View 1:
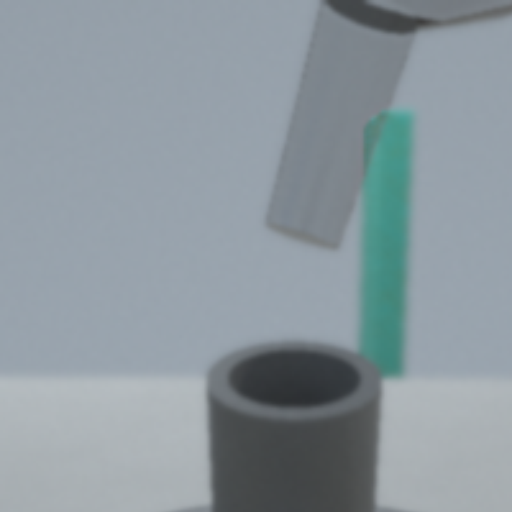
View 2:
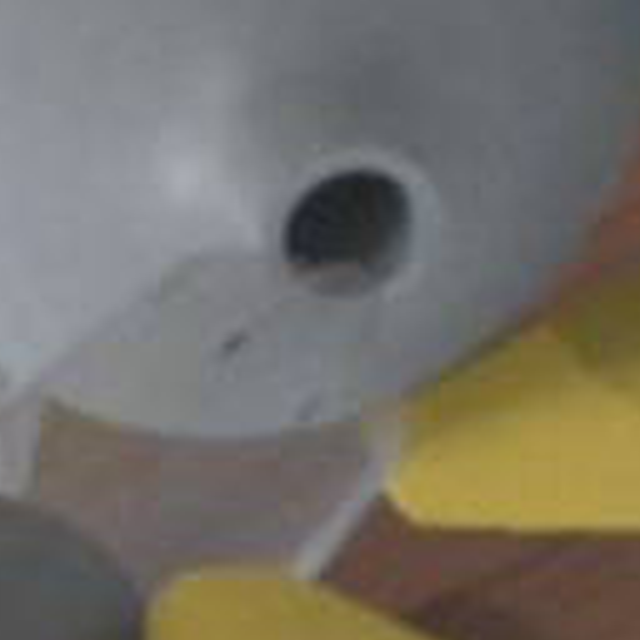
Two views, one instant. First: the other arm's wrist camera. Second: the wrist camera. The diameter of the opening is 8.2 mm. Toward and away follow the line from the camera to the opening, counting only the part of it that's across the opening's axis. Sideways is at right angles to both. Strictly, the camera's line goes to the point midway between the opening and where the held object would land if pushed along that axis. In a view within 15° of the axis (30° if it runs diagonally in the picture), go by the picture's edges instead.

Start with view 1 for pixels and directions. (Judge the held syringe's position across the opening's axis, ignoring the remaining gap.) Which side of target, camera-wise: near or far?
Far.

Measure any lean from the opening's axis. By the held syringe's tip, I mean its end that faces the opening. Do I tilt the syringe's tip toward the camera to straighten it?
No.

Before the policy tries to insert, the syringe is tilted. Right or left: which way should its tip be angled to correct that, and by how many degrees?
Right, 17 degrees

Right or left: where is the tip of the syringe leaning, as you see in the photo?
left
